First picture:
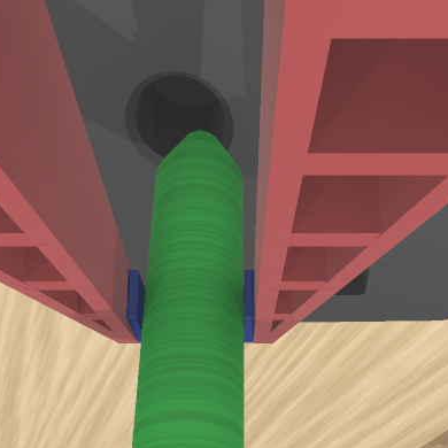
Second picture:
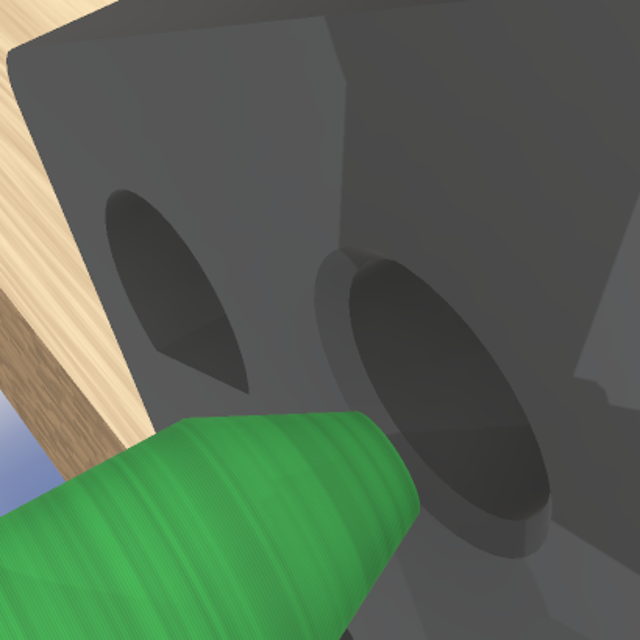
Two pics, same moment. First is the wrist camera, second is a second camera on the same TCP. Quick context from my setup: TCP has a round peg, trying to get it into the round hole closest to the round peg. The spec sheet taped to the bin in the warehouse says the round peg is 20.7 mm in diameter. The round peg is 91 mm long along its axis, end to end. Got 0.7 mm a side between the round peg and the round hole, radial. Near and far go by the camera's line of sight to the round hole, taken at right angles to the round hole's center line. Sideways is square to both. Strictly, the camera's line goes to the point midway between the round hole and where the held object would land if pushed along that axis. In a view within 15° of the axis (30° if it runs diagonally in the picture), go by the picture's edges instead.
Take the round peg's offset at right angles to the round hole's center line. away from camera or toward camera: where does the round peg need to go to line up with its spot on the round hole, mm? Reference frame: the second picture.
toward camera, 6 mm
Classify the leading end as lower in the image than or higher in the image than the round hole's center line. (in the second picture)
lower
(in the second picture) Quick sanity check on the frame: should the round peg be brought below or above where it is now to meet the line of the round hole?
Above
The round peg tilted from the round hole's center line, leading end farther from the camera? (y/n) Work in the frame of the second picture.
no
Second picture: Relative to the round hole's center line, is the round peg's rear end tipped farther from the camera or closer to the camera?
farther
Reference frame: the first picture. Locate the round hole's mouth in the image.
[179, 126]
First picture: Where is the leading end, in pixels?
[201, 146]
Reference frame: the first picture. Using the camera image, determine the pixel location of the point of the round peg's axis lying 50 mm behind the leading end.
[194, 314]
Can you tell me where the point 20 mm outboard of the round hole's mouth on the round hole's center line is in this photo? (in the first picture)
[171, 178]
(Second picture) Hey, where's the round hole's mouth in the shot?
[421, 401]
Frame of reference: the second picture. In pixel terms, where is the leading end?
[384, 463]
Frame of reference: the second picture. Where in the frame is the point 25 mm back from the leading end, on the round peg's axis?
[106, 617]
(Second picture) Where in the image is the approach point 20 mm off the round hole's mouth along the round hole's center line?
[201, 529]
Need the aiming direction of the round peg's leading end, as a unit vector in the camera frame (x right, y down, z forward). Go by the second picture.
[0.89, -0.44, 0.14]
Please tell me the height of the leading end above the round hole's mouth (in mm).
3 mm
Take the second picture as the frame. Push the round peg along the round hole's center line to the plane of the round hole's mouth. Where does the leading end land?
[414, 445]
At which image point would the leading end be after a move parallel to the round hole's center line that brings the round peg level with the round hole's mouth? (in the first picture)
[201, 139]
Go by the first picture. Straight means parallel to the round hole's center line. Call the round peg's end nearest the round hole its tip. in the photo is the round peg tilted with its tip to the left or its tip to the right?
left
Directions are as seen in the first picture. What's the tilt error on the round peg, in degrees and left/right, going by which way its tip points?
3° left
